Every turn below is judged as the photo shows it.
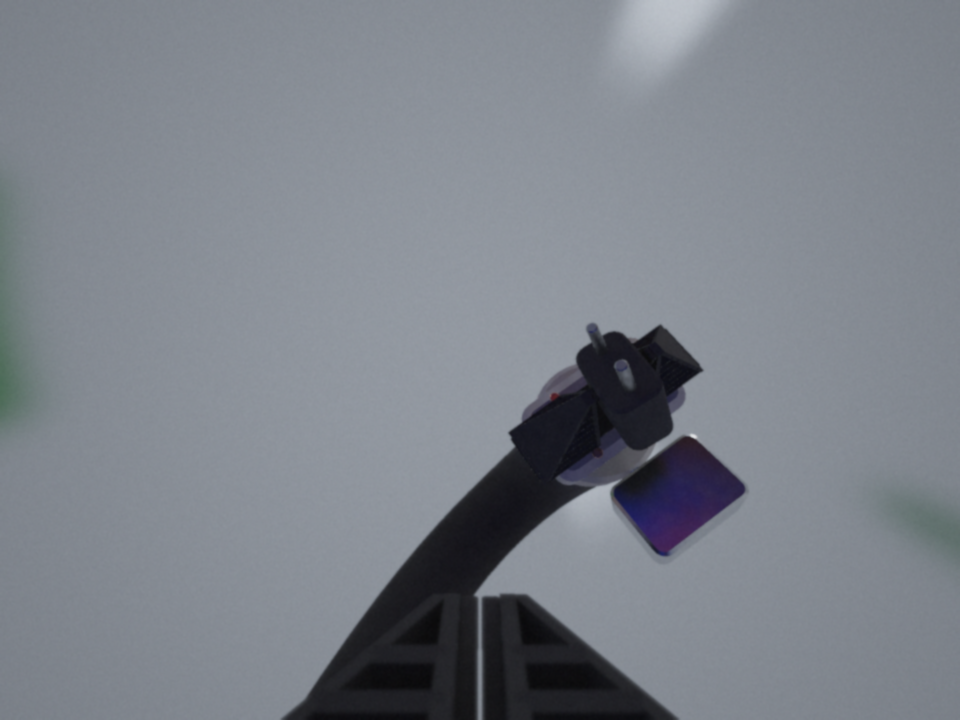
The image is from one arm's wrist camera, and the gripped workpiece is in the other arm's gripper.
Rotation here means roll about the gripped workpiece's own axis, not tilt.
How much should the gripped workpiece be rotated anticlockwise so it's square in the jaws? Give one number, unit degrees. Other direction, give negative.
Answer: 9

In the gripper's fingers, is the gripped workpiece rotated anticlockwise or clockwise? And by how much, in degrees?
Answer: 9 degrees clockwise
